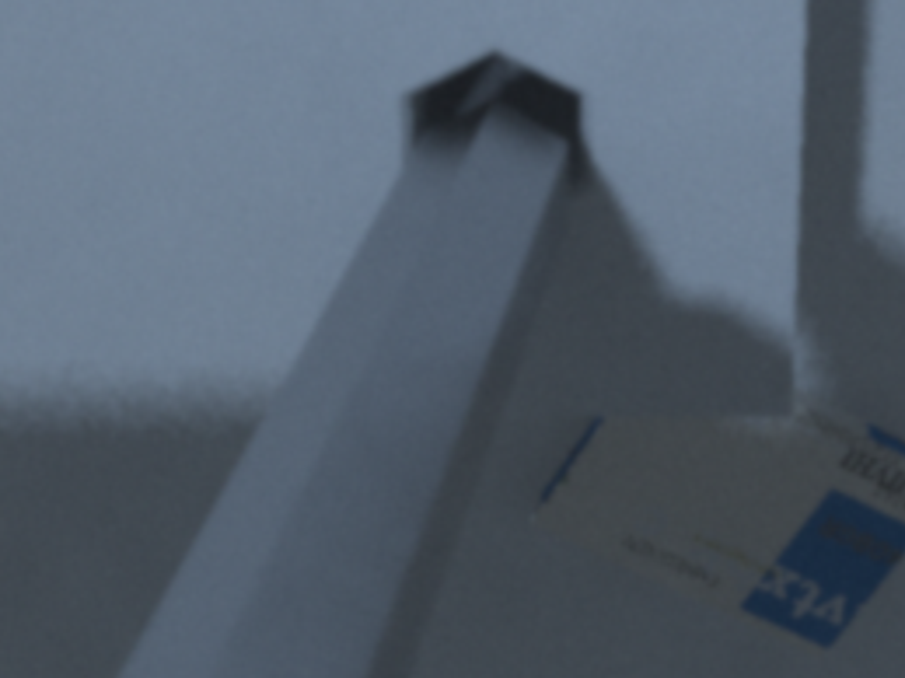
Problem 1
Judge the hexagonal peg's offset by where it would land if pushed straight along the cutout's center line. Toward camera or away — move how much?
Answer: 1.1 mm toward the camera.
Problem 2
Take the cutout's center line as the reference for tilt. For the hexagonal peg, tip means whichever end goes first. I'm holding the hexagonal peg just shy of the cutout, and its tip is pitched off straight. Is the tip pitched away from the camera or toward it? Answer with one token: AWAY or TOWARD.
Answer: AWAY
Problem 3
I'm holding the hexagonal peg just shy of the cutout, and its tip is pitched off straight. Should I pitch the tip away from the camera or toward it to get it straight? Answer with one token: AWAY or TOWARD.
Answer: TOWARD
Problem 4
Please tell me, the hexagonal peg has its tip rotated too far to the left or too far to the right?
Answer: Too far to the right.
